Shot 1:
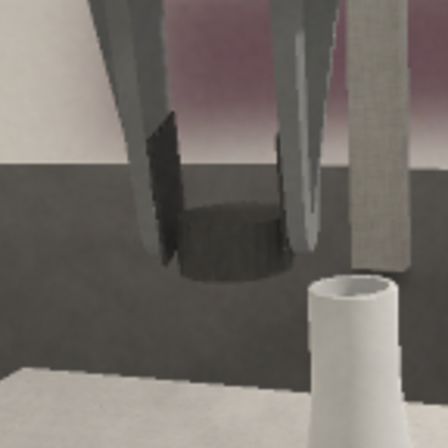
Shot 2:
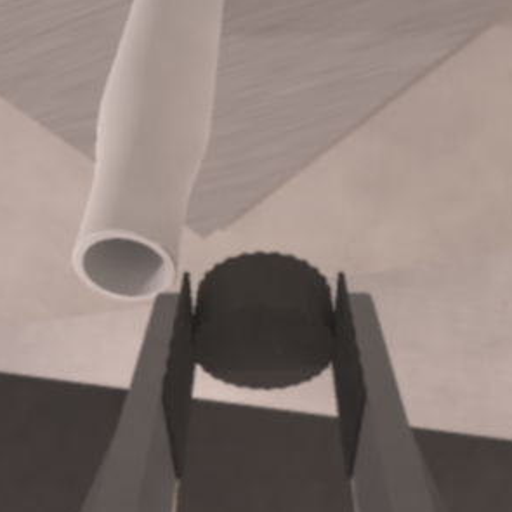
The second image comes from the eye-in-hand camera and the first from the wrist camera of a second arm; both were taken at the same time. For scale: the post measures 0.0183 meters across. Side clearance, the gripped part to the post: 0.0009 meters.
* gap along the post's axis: 3.1 mm
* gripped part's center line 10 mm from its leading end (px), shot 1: (234, 220)

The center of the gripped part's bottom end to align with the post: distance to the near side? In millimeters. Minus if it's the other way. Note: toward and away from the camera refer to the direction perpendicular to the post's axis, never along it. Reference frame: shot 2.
0.8
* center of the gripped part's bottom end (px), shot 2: (264, 299)
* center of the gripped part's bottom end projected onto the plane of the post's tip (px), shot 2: (264, 286)
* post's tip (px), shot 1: (352, 286)
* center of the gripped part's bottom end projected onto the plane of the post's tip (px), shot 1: (238, 281)
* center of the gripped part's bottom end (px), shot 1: (237, 267)
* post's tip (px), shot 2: (125, 268)
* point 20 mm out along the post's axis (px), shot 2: (106, 362)
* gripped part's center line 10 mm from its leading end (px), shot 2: (263, 344)
